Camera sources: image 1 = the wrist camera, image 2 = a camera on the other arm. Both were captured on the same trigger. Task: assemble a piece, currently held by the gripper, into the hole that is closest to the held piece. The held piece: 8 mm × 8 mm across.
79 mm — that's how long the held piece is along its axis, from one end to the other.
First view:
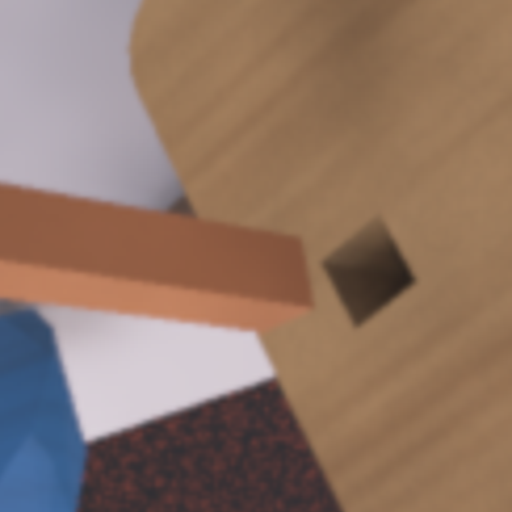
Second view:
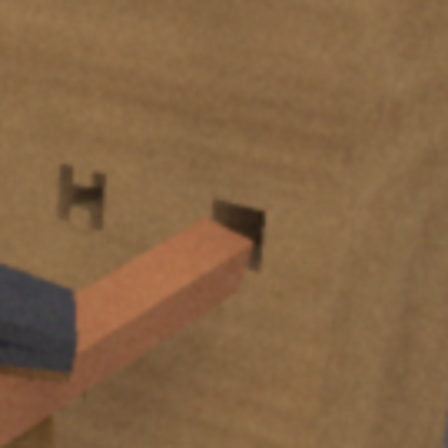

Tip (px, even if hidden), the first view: [285, 286]
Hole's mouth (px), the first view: [367, 271]
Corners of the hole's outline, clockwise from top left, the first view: [320, 262], [379, 213], [417, 281], [355, 329]
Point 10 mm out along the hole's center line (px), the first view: [312, 261]
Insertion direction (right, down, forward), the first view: [0.71, 0.09, 0.70]
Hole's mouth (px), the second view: [236, 235]
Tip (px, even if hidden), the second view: [223, 253]
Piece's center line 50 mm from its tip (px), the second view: [31, 373]
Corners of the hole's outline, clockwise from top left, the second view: [213, 198], [266, 211], [260, 273], [207, 259]
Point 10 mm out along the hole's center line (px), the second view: [196, 247]
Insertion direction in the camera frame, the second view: [0.66, -0.20, 0.72]
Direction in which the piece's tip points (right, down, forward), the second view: [0.58, -0.32, 0.75]
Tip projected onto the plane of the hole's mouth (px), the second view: [262, 241]
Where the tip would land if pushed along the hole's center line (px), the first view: [339, 294]

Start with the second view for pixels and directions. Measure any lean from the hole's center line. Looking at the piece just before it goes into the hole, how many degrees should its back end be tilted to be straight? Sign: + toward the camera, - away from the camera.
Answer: -3.2°

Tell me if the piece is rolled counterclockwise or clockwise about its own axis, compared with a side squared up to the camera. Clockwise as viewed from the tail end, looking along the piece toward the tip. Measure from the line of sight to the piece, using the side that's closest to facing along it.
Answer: Counterclockwise

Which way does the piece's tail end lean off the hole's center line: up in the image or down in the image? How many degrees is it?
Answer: Down, 8.1°

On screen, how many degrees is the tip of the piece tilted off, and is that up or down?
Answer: 8.1°, up

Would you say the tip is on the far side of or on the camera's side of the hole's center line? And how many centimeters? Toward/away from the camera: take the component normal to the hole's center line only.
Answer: Camera's side, 0.4 cm

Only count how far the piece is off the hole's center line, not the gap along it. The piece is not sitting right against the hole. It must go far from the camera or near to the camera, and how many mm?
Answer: Far from the camera, by 4 mm.

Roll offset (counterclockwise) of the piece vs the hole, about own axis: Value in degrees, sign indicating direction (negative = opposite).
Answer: -15.8

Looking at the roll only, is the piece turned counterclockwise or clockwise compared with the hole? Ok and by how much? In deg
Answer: Clockwise, 15.8°

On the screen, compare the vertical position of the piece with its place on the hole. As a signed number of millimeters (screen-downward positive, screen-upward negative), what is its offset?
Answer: +2 mm

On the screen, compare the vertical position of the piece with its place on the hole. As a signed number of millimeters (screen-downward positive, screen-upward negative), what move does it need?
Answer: -2 mm
